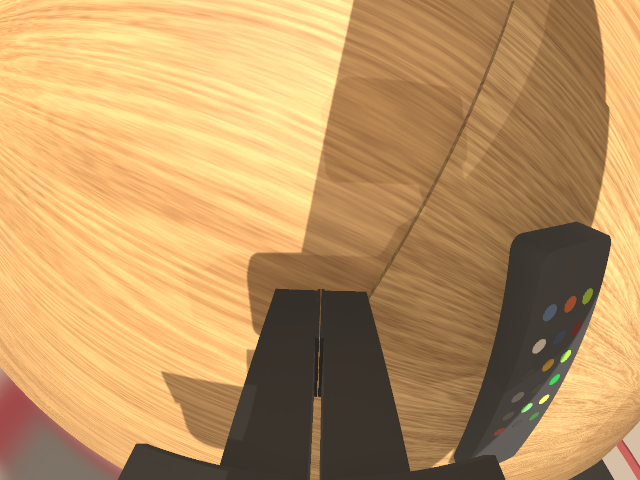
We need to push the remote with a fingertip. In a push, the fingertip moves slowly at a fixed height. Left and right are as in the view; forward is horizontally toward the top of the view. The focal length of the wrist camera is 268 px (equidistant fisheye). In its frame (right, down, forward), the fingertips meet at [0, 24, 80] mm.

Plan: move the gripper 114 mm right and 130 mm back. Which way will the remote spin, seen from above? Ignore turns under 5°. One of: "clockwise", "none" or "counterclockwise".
counterclockwise

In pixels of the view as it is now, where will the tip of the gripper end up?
[483, 452]

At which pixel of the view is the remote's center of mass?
[521, 391]

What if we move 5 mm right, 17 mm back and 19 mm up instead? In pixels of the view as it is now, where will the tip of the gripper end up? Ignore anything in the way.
[334, 402]

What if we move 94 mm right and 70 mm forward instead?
[583, 123]
